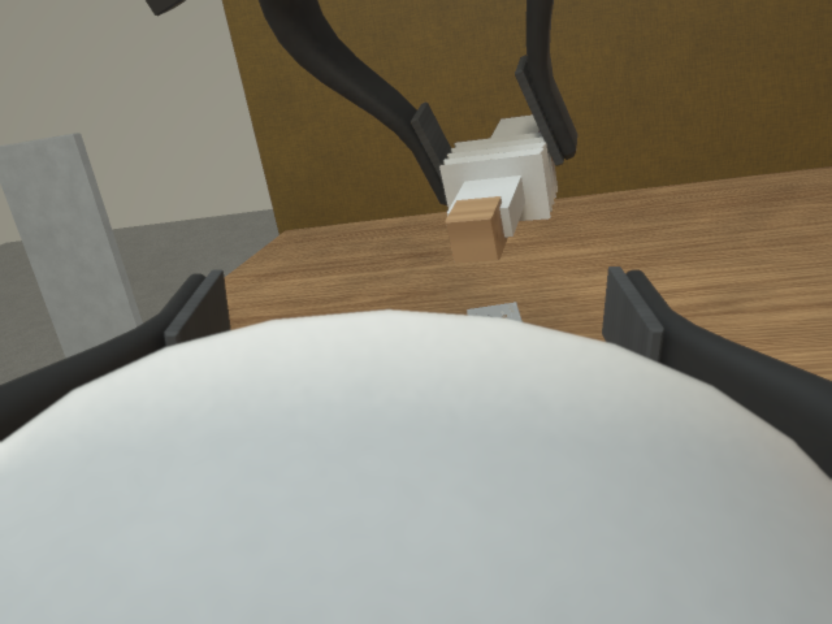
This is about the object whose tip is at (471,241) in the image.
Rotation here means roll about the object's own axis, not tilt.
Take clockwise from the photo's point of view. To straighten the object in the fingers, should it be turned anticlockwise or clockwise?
Anticlockwise
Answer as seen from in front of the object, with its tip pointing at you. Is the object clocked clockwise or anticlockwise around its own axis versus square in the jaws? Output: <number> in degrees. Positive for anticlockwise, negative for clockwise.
-15
